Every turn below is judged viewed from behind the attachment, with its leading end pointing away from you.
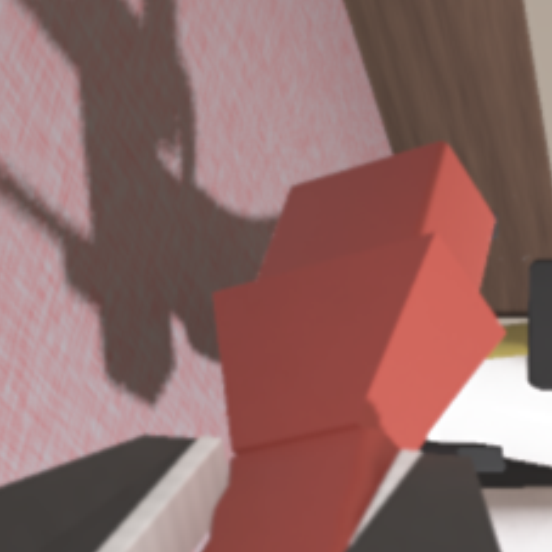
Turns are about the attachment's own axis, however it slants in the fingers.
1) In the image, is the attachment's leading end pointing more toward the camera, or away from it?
Away

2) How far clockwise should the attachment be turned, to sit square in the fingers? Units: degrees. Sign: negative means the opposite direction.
22.7

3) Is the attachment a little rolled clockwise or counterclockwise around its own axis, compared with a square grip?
Counterclockwise
